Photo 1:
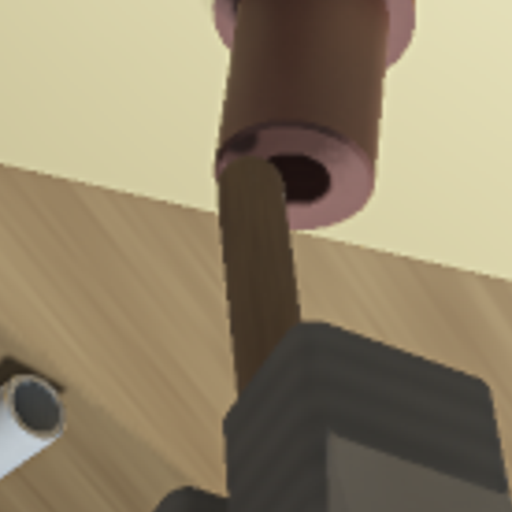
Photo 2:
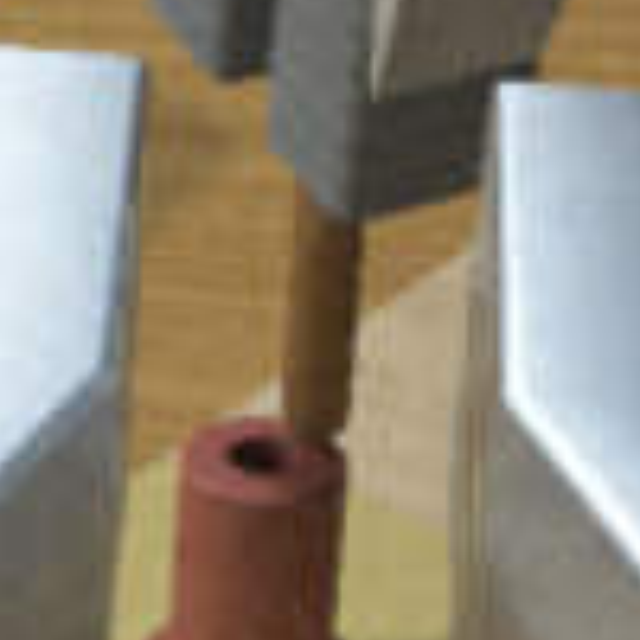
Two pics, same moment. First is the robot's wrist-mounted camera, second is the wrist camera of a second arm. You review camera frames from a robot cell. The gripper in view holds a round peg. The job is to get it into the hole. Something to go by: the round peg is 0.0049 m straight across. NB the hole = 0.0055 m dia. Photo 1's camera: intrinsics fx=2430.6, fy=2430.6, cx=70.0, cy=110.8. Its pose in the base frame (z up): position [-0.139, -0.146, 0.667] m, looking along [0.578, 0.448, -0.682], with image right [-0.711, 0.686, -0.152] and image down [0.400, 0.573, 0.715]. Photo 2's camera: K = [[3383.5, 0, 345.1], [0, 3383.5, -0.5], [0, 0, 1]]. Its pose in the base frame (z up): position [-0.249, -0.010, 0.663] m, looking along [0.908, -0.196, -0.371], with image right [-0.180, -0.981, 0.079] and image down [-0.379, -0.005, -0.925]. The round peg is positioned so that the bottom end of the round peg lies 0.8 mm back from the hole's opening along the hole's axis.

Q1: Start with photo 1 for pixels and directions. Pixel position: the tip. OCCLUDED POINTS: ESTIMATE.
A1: (247, 167)
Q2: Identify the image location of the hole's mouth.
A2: (293, 180)
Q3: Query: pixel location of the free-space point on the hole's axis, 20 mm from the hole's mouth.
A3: (267, 394)
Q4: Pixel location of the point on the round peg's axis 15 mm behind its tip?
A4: (264, 313)
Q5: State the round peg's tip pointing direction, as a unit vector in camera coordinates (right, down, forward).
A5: [-0.02, -0.65, 0.76]
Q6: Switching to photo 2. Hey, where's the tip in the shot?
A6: (313, 435)
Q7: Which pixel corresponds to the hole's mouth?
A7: (265, 455)
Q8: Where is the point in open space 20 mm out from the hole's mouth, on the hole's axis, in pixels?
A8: (285, 198)
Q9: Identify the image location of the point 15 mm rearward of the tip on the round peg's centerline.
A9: (326, 267)
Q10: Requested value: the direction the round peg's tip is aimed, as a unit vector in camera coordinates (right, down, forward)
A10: [-0.06, 0.83, 0.55]
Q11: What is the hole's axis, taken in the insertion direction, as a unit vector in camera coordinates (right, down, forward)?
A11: [-0.08, 0.93, 0.37]
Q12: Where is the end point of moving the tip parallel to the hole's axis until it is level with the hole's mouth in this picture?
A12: (313, 445)
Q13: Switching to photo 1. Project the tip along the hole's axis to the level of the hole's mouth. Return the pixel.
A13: (248, 159)
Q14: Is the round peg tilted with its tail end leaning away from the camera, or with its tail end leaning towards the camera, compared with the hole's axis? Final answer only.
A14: towards
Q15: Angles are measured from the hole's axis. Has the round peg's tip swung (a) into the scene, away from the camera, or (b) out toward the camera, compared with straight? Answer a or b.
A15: a
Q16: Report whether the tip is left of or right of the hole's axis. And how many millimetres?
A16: left, 3 mm
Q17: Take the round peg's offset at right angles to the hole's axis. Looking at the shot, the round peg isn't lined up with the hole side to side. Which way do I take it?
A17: Right
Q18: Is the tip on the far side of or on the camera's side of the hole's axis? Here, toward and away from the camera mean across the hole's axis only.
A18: camera's side
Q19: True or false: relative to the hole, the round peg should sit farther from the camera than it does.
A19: True
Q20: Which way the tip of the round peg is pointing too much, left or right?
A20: It points too much to the left.
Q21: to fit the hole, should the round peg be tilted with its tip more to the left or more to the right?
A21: right
